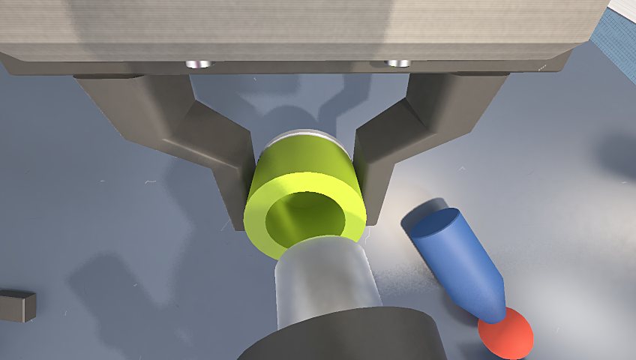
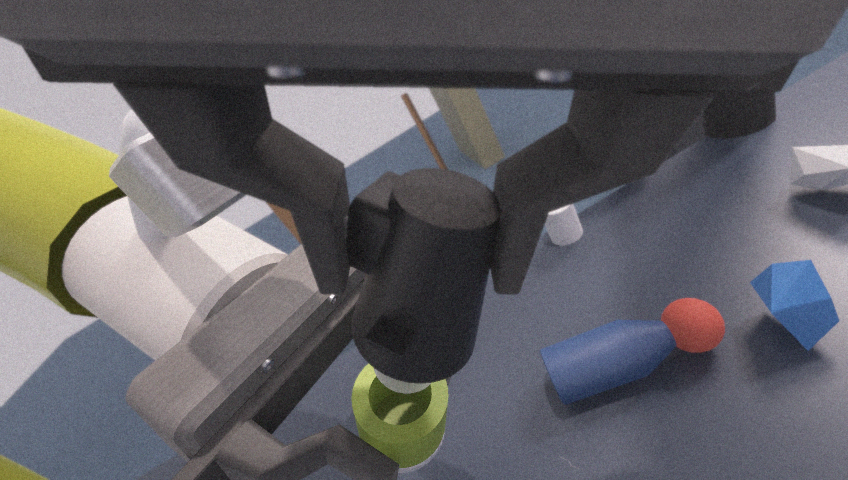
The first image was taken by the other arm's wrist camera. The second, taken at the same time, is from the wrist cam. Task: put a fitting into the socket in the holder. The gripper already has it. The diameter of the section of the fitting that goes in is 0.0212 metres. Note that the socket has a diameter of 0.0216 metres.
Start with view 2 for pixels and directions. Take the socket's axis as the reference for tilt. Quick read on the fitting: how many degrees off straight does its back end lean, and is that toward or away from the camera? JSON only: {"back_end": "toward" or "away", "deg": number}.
{"back_end": "away", "deg": 2}
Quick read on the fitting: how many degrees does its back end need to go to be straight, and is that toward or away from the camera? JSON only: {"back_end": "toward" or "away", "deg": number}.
{"back_end": "toward", "deg": 2}
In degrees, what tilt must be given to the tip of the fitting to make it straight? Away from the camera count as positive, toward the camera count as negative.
+2°
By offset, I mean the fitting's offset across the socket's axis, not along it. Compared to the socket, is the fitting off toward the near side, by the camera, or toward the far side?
Toward the far side, 3 mm.
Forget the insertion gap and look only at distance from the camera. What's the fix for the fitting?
Move it toward the camera.
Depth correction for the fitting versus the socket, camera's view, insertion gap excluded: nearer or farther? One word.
nearer
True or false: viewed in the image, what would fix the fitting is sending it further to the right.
False
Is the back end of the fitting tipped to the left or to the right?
right
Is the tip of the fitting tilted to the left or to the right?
The tip is tilted to the left.
